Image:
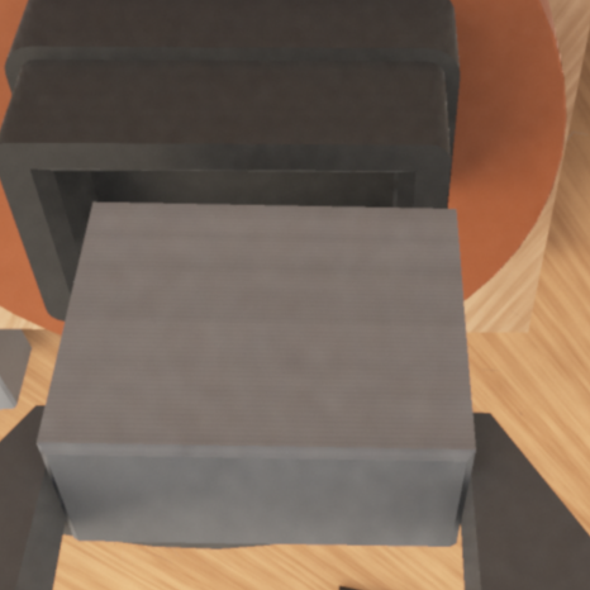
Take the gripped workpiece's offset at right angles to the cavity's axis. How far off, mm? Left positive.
-5.9 mm
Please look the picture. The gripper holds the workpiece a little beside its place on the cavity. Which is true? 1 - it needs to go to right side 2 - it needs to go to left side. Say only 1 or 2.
2
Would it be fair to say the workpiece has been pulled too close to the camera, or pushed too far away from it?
pulled
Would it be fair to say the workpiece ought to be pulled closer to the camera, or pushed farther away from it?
pushed
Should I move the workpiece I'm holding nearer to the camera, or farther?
I should move it farther.
